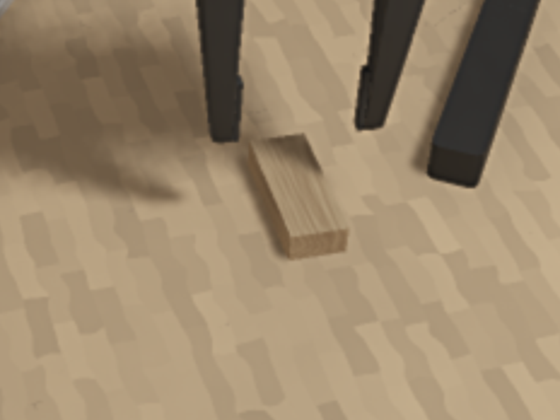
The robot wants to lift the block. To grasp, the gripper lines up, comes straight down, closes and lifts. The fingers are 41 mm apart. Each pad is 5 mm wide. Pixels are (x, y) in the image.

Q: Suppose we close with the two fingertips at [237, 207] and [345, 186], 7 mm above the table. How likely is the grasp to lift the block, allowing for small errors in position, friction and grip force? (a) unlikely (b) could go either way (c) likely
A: c
